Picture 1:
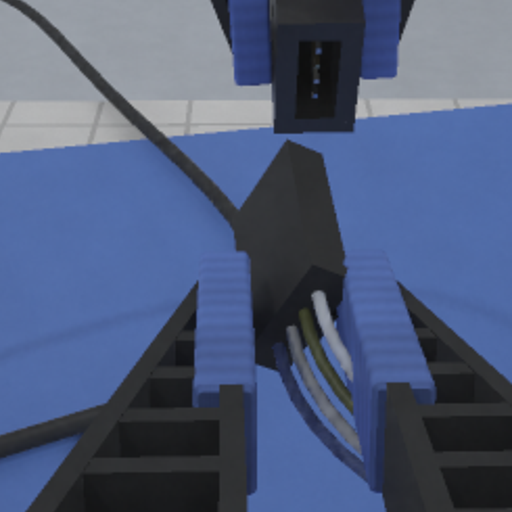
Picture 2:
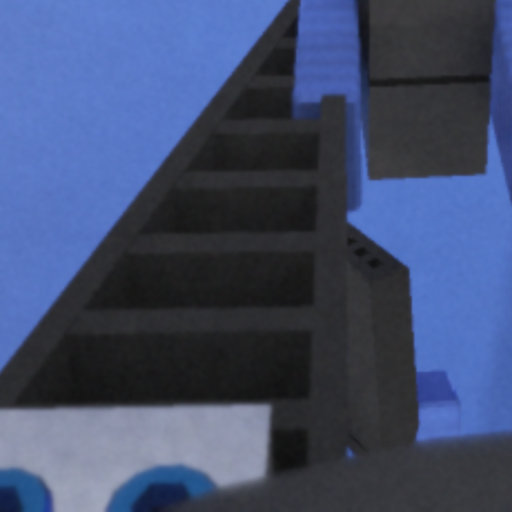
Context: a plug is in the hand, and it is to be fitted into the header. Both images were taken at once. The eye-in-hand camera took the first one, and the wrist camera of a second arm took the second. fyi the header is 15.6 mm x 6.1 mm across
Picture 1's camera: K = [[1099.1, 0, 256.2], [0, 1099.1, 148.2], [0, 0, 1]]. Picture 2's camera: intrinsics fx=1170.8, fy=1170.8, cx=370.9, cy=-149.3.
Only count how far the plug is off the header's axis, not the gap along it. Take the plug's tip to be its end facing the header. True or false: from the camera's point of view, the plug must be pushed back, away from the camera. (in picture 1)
False

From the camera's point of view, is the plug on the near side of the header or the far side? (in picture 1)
The far side.

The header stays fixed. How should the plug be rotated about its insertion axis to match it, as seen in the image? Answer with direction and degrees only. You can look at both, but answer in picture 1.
counterclockwise 29.0 degrees

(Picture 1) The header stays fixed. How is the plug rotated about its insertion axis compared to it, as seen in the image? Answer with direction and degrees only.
clockwise 29.0 degrees

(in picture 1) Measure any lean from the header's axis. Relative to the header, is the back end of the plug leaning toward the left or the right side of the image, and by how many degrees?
Toward the right side, 4.1 degrees

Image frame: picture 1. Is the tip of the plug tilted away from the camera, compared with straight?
Yes

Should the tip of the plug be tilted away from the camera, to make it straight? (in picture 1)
No

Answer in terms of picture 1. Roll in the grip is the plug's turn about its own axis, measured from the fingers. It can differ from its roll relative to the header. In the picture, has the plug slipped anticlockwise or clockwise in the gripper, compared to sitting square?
clockwise

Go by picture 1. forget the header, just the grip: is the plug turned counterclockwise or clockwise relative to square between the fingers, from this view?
clockwise

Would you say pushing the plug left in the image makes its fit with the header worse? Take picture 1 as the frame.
Yes
